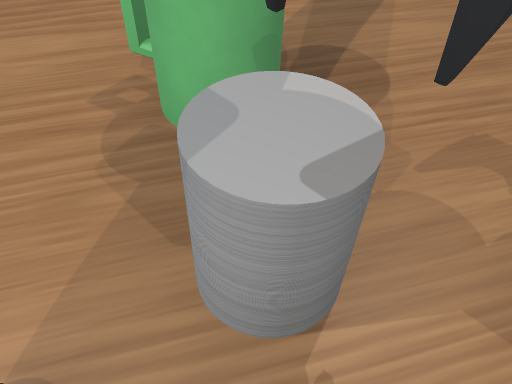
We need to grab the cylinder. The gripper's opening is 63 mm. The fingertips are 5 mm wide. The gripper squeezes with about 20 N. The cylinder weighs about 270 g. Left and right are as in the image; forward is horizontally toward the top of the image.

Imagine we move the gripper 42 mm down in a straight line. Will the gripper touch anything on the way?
No
